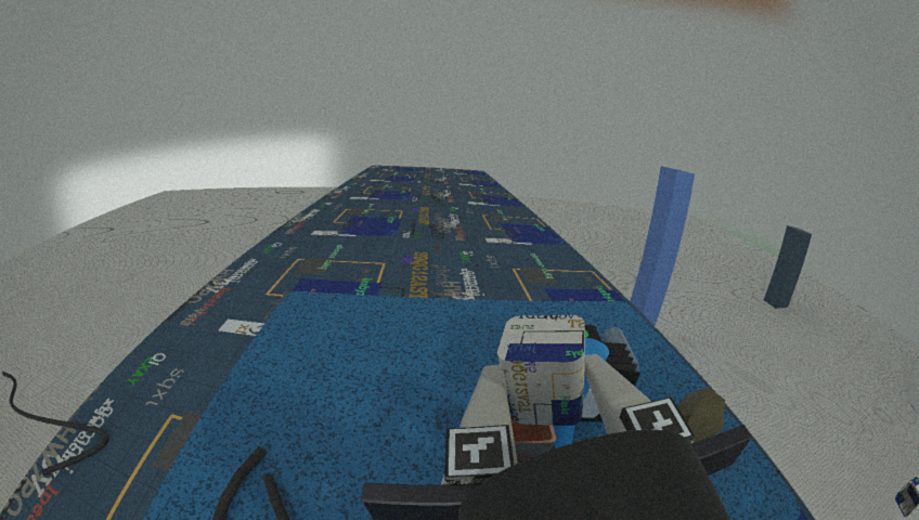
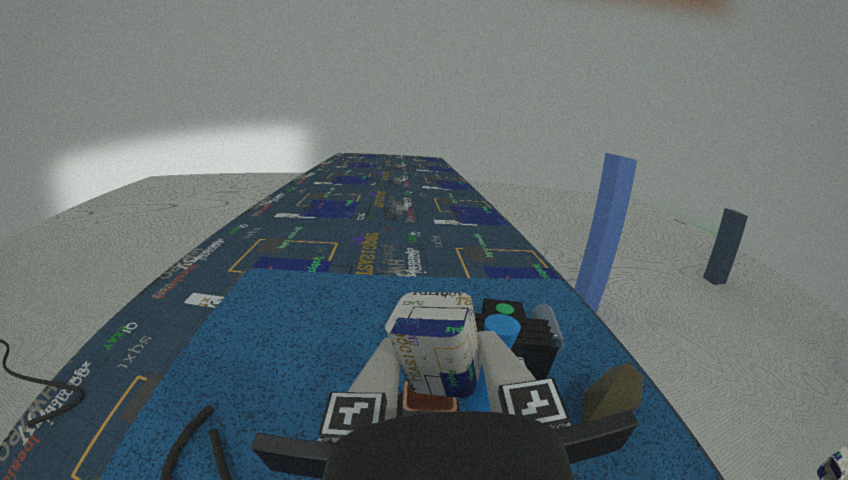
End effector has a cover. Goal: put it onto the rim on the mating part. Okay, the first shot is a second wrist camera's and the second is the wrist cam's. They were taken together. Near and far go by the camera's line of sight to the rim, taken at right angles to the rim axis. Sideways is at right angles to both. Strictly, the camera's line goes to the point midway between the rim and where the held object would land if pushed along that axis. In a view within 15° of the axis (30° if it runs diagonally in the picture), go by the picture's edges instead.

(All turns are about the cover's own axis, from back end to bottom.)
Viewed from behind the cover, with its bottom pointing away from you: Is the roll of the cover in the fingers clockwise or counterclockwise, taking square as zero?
clockwise
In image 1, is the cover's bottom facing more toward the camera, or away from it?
away
